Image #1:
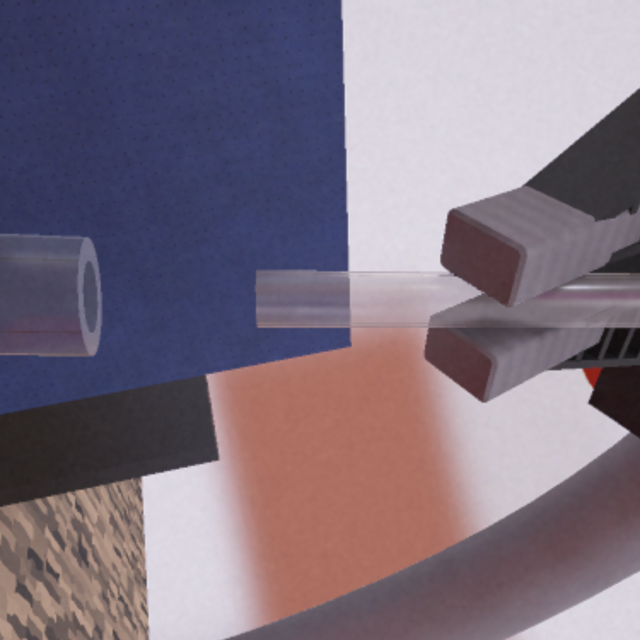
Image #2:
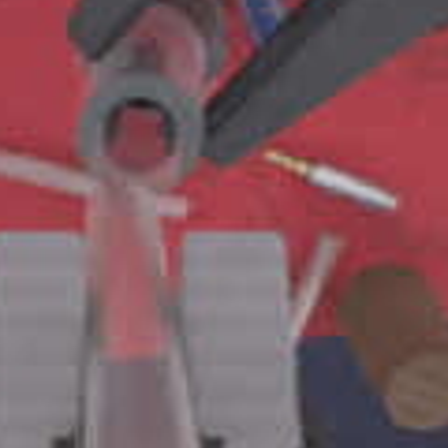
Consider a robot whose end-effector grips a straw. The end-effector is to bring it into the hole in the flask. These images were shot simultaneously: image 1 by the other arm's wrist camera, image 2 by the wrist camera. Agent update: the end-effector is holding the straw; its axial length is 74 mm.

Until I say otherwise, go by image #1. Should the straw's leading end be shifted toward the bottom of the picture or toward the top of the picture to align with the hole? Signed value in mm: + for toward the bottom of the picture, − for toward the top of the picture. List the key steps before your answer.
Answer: Tip at (257, 299), hole at (90, 297)
Gap along the axis ≈ 19.2 mm
Pushed straight in, it lands at (94, 295)
Its miss has a component of 2.4 px toward the top of the picture
Scale that way ≈ 8.68 px/mm
Offset = 2.4 / 8.68 = 0.3 mm
Answer: +0.3
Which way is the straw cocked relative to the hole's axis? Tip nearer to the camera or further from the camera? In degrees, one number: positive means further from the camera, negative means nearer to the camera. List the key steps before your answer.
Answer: If it were straight, the straw would be seen about 93° from end-on
It's seen about 87° from end-on
Its rear end leans 93 - 87 = 6° nearer to the camera, so its tip points further from the camera
Answer: +6
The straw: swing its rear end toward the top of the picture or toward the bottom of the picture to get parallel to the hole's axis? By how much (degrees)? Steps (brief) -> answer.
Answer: Tip at (257, 299)
30 mm back along its center line: (492, 300)
If it were straight, that would be at (483, 304)
The difference has a component of 4.7 px toward the top of the picture
At about 7.77 px/mm, that's 4.7 / 7.77 = 0.6 mm
Its rear end leans asin(0.6 / 30) = 1° that way, so its tip points toward the bottom of the picture
Answer: down, 1°
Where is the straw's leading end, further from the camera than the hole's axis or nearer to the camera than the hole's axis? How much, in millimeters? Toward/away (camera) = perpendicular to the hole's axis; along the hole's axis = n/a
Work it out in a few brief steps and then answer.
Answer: Image #1: tip at (257, 299), hole at (90, 297)
Image #2: tip at (121, 217), hole at (138, 135)
Let g be the gap along the axis, d the offset away from image #1's camera, and s the offset downward in image #1
s ≈ -0.3 mm
In image #1 it looks 19.2 mm out along the axis: 0.98 g + 0.18 d = 19.2
In image #2 it looks 7.8 mm out along the axis: 0.31 g + 0.85 d - 0.43 s = 7.8
Solving: g = 19.2 mm, d = 2.0 mm
Answer: further, 2.0 mm
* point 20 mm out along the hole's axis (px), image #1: (264, 301)
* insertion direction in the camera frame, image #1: [-0.98, 0.01, -0.19]
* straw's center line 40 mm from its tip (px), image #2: (135, 381)
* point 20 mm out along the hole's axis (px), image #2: (130, 202)
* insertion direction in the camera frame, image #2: [0.10, -0.43, 0.90]
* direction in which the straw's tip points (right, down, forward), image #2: [0.03, -0.36, 0.93]
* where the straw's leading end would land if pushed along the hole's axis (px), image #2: (130, 152)
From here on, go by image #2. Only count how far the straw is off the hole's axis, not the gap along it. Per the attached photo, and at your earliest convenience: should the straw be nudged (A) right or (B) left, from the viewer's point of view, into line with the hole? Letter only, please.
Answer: A
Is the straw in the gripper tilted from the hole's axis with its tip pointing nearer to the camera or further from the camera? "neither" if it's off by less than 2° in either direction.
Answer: further
